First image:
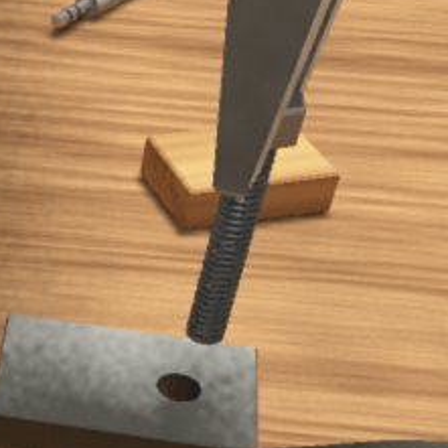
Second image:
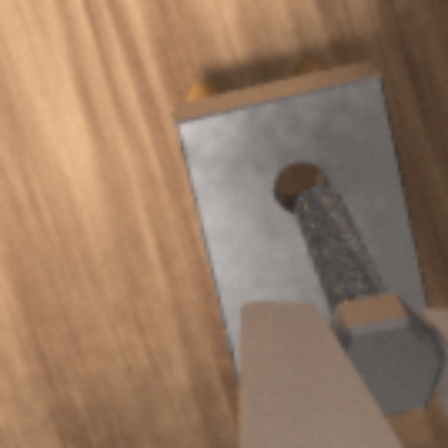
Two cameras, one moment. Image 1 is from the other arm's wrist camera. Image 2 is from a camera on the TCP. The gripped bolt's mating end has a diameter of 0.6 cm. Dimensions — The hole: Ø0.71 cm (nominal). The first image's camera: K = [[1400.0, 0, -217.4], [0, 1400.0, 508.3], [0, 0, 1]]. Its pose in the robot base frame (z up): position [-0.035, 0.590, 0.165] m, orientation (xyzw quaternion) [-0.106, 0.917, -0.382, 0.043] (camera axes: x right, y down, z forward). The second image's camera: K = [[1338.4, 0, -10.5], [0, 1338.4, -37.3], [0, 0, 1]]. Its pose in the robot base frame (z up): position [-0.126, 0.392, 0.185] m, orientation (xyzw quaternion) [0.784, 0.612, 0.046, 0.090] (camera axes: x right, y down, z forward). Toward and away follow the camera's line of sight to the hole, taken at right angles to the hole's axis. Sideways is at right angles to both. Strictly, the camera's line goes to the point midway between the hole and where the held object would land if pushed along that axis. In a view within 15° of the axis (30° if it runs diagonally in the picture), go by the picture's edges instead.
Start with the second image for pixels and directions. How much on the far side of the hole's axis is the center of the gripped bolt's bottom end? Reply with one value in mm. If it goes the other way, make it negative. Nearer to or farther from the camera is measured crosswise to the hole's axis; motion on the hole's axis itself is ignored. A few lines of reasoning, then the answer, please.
The second image: tip at x=319, y=208, hole at x=301, y=188
The first image: tip at x=204, y=334, hole at x=179, y=387
Let g be the gap along the axis, d the offset away from the second image's camera, and s the offset to the right in the second image
s ≈ 0.8 mm
In the second image it looks 3.0 mm out along the axis: 0.4 g + 0.92 d - 0.01 s = 3.0
In the first image it looks 8.5 mm out along the axis: 0.79 g - 0.23 d - 0.57 s = 8.5
Solving: g = 10.9 mm, d = -1.5 mm
So: -1.5
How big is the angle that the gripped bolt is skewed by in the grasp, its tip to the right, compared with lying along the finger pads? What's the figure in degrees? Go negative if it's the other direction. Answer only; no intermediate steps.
+3
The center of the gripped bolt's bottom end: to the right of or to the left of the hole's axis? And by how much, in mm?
0.8 mm right
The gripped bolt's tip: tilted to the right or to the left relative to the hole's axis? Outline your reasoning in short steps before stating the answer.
Tip at x=319, y=208
30 mm back along its center line: x=369, y=326
If it were straight, that would be at x=383, y=326
The difference has a component of 12.2 px to the left
At about 10.47 px/mm, that's 12.2 / 10.47 = 1.2 mm
Its back end leans asin(1.2 / 30) = 2° that way, so its tip points to the right
So: Right
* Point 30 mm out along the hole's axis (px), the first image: x=221, y=225
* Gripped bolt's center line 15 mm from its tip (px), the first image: x=227, y=249
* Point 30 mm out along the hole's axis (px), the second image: x=356, y=292
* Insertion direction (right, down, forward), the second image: [0.04, -0.20, 0.98]
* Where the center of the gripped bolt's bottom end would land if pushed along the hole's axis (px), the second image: x=301, y=176
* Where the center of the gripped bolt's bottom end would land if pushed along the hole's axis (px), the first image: x=189, y=390
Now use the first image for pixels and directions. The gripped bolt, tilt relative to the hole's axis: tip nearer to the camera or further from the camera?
Nearer
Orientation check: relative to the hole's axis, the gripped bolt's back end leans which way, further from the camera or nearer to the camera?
Further
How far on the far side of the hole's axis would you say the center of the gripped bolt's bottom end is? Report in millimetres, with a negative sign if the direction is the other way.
-0.2
